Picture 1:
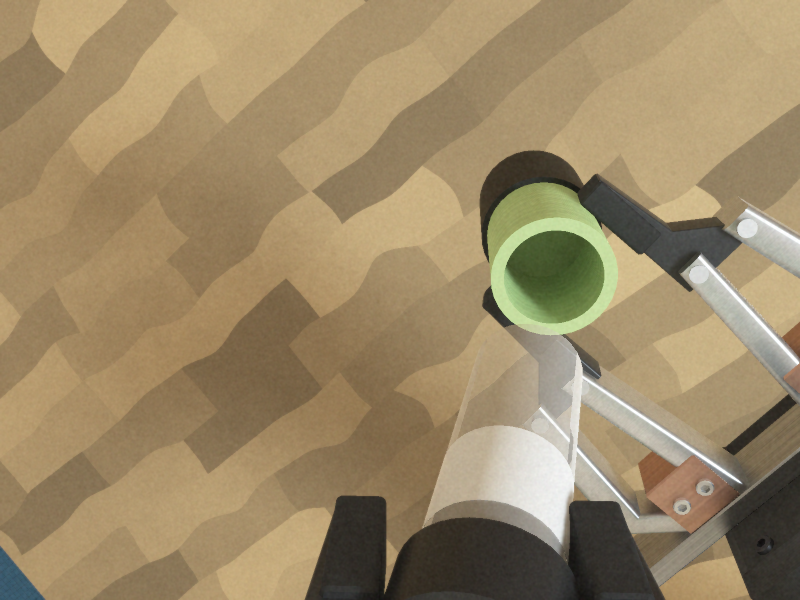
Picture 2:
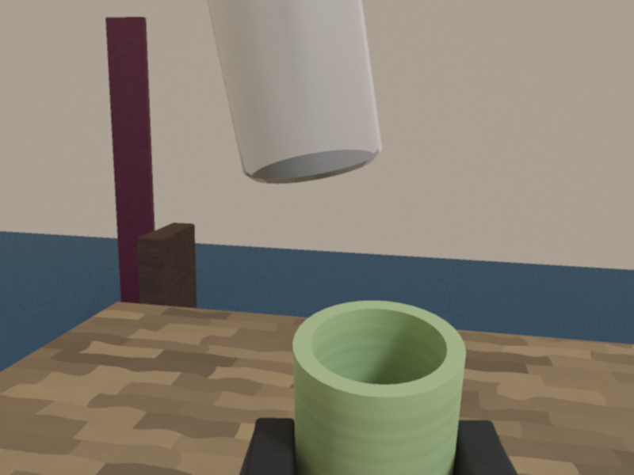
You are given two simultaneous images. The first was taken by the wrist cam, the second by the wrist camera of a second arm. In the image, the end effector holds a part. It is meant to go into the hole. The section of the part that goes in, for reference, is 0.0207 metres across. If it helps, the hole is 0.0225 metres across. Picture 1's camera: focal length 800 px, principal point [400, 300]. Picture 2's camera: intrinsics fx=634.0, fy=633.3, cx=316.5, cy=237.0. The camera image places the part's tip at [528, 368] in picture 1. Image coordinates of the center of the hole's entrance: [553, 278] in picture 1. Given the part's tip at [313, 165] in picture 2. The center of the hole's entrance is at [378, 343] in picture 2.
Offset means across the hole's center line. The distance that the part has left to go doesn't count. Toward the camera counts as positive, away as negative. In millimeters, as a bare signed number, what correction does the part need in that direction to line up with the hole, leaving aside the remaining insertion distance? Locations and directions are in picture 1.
5.5
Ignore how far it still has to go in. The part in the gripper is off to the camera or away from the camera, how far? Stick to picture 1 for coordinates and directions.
Away from the camera, 5.5 mm.
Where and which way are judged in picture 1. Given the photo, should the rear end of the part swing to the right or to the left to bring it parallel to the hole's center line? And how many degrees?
Right, 10 degrees
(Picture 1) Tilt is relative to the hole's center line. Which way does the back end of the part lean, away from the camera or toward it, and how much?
Away from the camera, 2 degrees.
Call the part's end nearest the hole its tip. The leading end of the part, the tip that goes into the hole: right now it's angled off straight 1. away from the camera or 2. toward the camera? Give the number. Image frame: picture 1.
2
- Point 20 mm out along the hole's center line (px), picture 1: [564, 312]
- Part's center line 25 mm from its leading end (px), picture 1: [513, 444]
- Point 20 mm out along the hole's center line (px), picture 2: [383, 232]
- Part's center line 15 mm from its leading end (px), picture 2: [295, 62]
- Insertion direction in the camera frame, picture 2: [0.00, 0.91, 0.40]
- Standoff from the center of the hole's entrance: 30.3 mm
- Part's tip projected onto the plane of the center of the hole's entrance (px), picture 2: [314, 339]
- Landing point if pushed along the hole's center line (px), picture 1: [518, 308]
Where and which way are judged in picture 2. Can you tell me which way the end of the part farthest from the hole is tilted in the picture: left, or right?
Left
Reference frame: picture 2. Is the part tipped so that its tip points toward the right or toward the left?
Its tip points toward the right.
